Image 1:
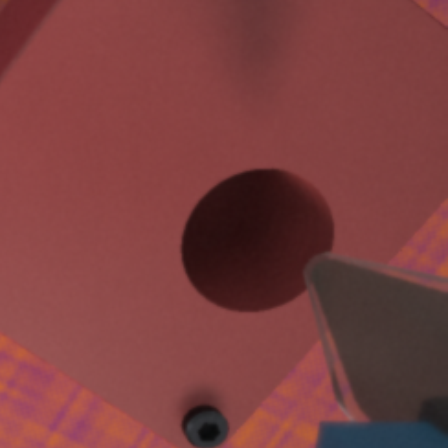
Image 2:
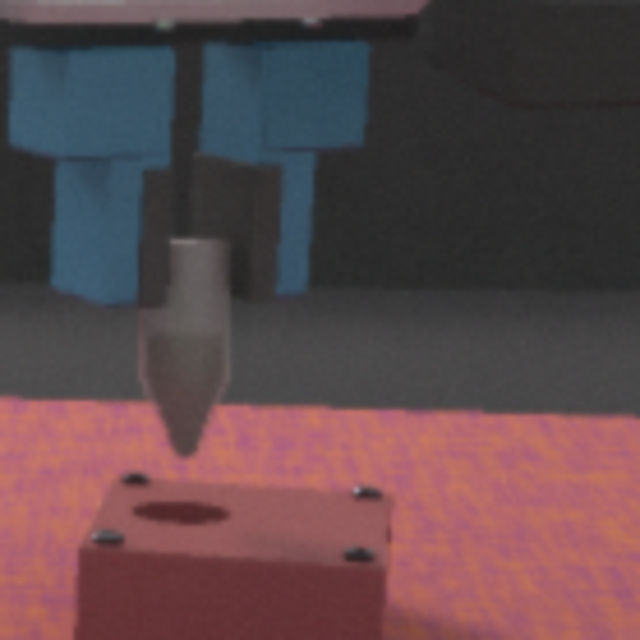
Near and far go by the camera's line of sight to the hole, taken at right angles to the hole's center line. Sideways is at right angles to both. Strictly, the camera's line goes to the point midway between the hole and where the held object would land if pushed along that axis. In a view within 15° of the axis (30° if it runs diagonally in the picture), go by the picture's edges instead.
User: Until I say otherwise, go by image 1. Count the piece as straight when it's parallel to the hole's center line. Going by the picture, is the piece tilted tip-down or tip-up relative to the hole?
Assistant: tip-up

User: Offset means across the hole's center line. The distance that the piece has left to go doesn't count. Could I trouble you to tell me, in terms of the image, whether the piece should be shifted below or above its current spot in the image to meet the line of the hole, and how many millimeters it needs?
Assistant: Below, 1.7 mm

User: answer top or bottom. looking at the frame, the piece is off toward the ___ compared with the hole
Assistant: top
